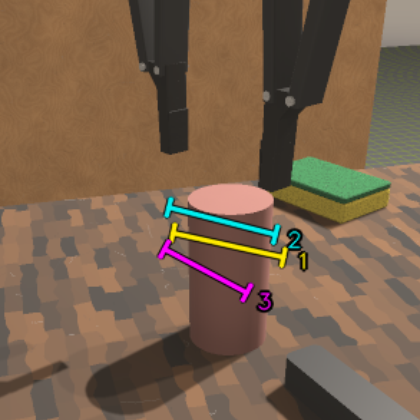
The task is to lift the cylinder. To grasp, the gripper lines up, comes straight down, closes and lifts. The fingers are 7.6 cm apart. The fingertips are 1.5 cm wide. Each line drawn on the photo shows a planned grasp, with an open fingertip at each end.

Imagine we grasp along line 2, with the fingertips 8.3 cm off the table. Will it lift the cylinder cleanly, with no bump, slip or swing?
Yes.
